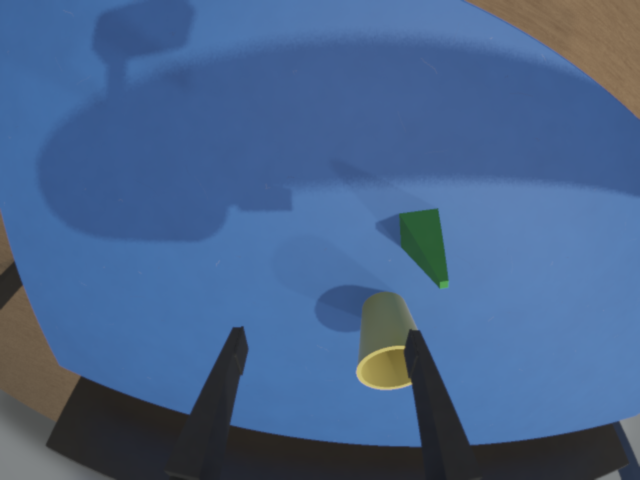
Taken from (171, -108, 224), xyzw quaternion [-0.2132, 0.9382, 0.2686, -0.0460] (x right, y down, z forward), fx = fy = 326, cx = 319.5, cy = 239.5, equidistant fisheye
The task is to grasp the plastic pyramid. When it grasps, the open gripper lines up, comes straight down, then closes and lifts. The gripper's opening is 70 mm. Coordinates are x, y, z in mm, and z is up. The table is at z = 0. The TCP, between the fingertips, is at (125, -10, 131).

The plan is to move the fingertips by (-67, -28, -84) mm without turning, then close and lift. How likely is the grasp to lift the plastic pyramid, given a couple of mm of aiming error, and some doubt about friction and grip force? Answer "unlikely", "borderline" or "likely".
borderline

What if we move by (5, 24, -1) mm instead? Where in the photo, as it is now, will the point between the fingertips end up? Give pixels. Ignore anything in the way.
(294, 364)

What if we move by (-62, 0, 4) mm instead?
(437, 377)

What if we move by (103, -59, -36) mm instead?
(166, 99)

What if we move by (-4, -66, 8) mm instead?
(428, 235)

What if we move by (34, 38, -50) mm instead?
(247, 296)

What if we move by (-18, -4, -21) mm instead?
(363, 313)

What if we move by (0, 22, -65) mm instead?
(312, 281)

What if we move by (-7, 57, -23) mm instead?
(294, 369)
